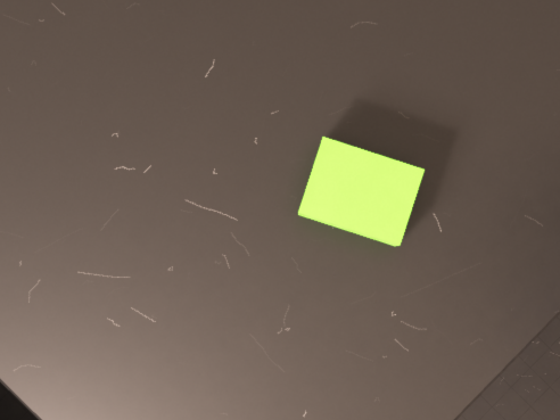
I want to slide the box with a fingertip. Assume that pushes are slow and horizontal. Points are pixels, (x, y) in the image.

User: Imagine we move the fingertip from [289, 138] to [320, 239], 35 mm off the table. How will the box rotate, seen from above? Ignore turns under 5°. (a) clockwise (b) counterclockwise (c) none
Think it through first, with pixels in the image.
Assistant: In the image, it goes mostly down.
The center of mass is at [359, 192].
The push's line passes left of the center of mass.
Pushing down, left of the center of mass, turns it counterclockwise.
Answer: b
